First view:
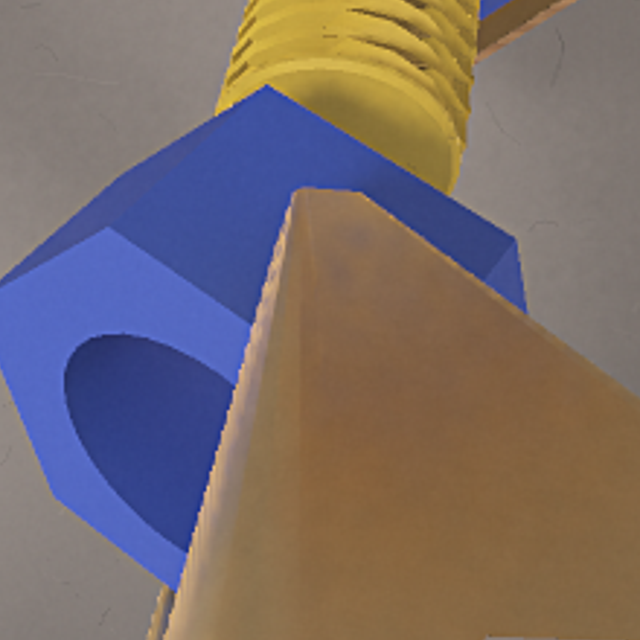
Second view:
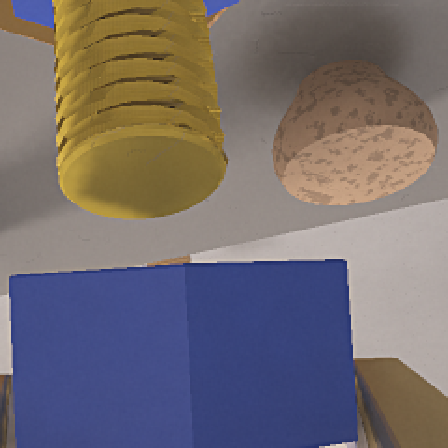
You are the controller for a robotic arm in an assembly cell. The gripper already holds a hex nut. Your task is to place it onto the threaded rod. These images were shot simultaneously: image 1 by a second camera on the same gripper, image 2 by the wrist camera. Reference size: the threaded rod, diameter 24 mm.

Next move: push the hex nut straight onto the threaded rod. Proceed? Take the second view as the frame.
Not yet. Swing the hex nut's rear end 23° nearer to the camera, pivoting on its leading end. Move the hex nut 3 mm to the left and 2 mm further from the camera. Then slide it straight on.
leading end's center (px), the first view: (324, 307)
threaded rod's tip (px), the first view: (332, 159)
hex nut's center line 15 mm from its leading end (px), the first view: (227, 418)
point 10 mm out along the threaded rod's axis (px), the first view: (316, 239)
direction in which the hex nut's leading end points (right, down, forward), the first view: [0.59, -0.55, 0.59]
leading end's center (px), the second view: (172, 270)
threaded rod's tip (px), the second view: (142, 181)
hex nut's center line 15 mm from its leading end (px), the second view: (178, 389)
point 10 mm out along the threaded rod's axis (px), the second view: (147, 245)
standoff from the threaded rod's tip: 15 mm
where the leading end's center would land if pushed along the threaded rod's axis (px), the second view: (163, 171)
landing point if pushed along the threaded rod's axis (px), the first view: (347, 186)

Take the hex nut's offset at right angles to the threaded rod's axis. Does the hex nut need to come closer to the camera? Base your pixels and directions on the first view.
Yes.

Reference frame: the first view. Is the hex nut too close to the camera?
No.
